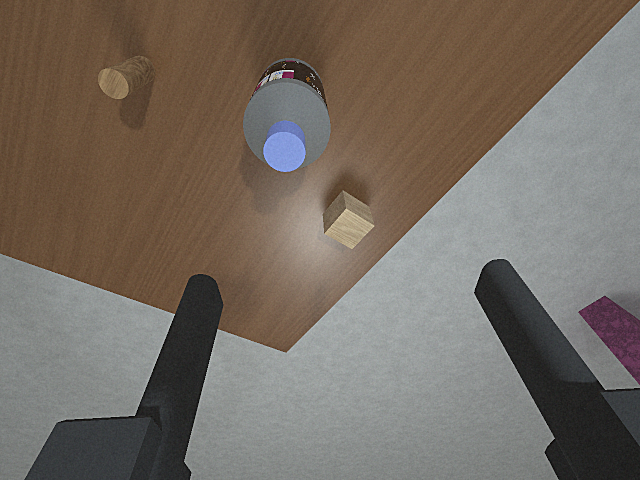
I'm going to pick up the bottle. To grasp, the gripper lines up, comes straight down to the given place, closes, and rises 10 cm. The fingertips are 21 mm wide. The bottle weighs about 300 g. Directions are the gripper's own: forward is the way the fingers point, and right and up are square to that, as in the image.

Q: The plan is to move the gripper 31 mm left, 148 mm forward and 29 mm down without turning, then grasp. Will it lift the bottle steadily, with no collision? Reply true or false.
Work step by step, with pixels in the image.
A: Open fingertips: (227, 181) and (349, 175)
Their height above the table: 126 mm
Way in: clear.
Between the pads: nothing. They close 7 mm to the side of it.
Answer: false
